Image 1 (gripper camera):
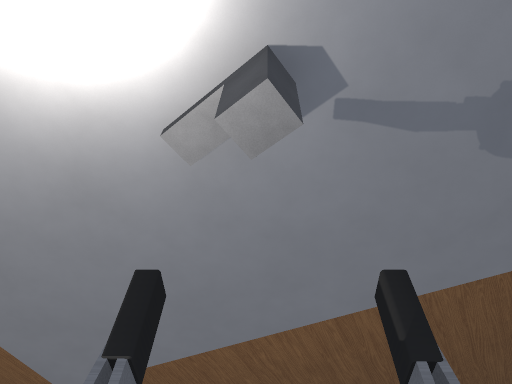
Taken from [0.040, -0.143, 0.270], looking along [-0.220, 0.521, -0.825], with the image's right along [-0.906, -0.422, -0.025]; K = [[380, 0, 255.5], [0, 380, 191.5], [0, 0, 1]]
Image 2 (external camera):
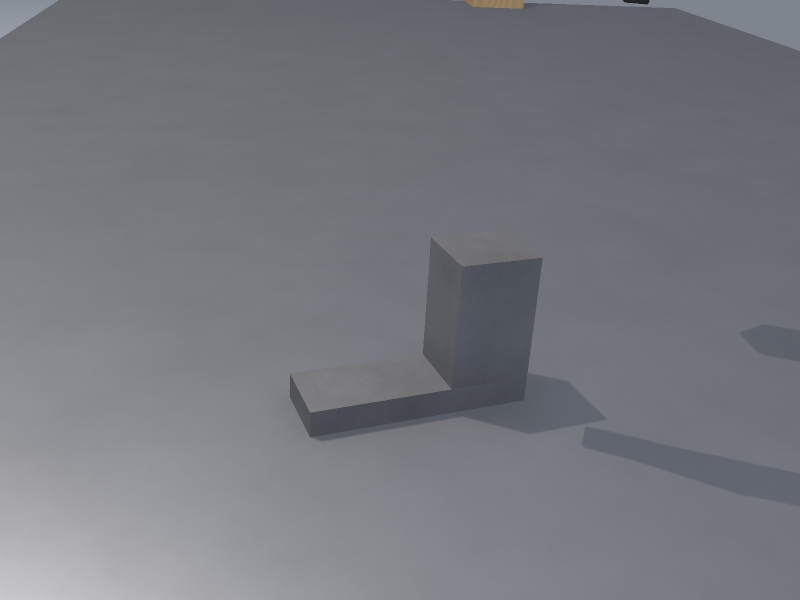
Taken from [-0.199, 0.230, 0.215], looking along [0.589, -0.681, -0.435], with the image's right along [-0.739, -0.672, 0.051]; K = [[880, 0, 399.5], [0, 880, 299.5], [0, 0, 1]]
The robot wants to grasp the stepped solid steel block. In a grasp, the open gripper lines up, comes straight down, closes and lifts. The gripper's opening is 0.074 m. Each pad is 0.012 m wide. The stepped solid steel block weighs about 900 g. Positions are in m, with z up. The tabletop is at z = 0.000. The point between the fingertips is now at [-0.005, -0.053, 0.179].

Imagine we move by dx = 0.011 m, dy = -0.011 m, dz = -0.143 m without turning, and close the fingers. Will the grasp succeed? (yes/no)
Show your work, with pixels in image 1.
Open fingertips: [202, 96] and [318, 94]
Their height above the table: 0.035 m
Way in: clear.
The fingers overlap it by 0.036 m from their tips.
Width at the pads: 0.049 m
Once gripped, the pads press on it head-on.
Weight: about 900 g
Center of mass: [246, 105], 0.013 m horizontally from the middle of where it's gripped
The pads can hold that.
Answer: yes
